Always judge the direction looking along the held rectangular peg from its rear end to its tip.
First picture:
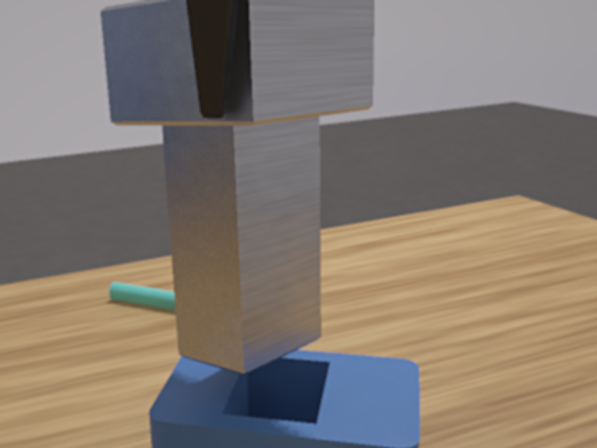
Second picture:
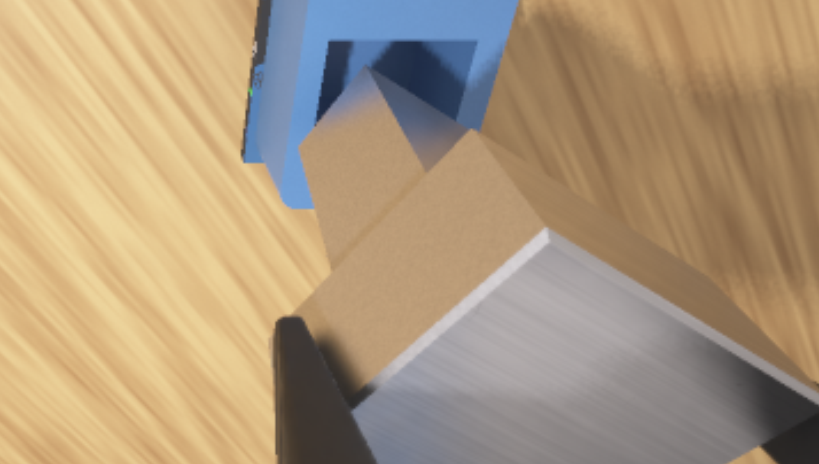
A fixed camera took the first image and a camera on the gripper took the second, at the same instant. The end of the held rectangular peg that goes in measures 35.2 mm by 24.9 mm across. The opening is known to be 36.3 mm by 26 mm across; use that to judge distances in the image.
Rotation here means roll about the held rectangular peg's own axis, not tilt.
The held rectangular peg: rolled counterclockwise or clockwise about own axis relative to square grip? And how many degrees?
clockwise, 28.8°

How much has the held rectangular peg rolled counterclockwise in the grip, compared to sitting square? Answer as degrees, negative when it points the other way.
-28.8
